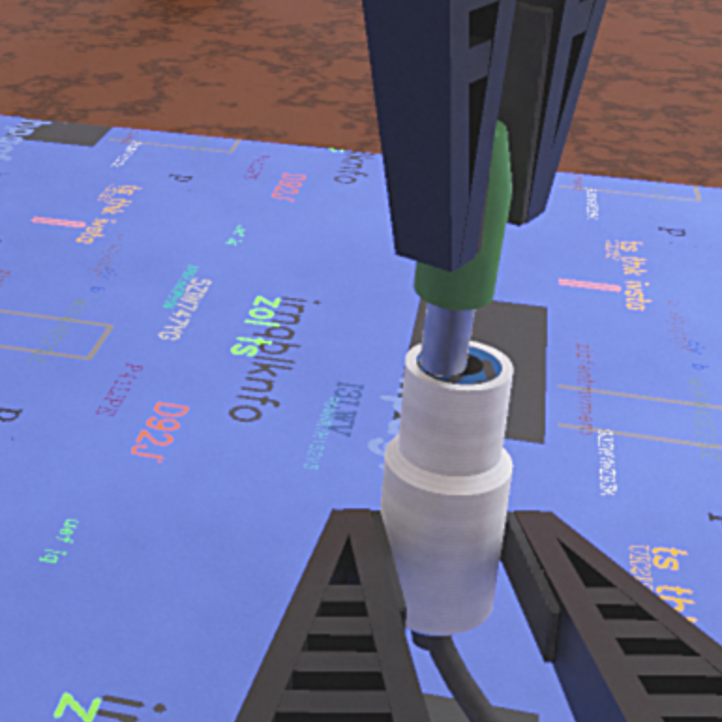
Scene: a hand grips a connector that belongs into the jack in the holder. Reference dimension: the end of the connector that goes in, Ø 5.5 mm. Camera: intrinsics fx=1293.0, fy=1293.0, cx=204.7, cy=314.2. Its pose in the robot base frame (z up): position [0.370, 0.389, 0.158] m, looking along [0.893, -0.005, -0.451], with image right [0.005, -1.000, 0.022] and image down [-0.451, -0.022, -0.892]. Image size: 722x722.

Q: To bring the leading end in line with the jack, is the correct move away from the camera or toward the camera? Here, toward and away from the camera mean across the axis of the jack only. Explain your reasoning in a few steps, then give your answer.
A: Leading end at [441, 368], jack at [459, 363]
Gap along the axis ≈ 1.0 mm
Pushed straight in, it lands at [441, 375]
Its miss has a component of 13.6 px toward the camera
Scale that way ≈ 3.97 px/mm
Offset = 13.6 / 3.97 = 3.4 mm
So: away
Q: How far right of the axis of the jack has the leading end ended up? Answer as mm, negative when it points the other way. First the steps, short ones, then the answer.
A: Leading end at [441, 368], jack at [459, 363]
Gap along the axis ≈ 1.0 mm
Pushed straight in, it lands at [441, 375]
Its miss has a component of 16.5 px left
Scale that way ≈ 8.48 px/mm
Offset = 16.5 / 8.48 = 1.9 mm
So: -1.9
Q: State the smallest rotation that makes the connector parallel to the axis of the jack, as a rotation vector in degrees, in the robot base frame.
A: [-1, 6, 0]
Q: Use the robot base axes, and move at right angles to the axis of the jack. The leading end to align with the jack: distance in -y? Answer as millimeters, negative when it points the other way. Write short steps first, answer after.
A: Move right ≈ 1.9 mm, along [-0.21, -0.98, 0.01]
Move away from the camera ≈ 3.4 mm, along [0.98, -0.21, 0.00]
y: 1.9 × -0.98 + 3.4 × -0.21 = -2.6 mm
So: 2.6
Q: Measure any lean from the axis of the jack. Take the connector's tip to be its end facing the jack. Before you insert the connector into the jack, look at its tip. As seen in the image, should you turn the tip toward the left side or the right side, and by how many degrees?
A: The right side, 2 degrees
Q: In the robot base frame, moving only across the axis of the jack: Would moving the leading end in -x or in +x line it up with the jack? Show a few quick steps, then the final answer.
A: Move right ≈ 1.9 mm, along [-0.21, -0.98, 0.01]
Move away from the camera ≈ 3.4 mm, along [0.98, -0.21, 0.00]
x: 1.9 × -0.21 + 3.4 × 0.98 = 2.9 mm
So: +x
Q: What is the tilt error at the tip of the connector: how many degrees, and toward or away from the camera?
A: 6° away from the camera
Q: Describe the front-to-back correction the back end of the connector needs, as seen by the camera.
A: Leaning away from the camera
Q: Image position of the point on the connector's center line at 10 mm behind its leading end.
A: [452, 296]
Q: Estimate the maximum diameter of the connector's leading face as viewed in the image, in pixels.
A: 33 px
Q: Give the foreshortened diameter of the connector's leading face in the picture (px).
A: 18 px
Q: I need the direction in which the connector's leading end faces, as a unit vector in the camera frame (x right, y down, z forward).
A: [-0.02, 0.84, 0.54]
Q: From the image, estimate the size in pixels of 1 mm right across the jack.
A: 8.4
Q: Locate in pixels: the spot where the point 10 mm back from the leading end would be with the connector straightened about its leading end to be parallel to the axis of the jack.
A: [449, 292]
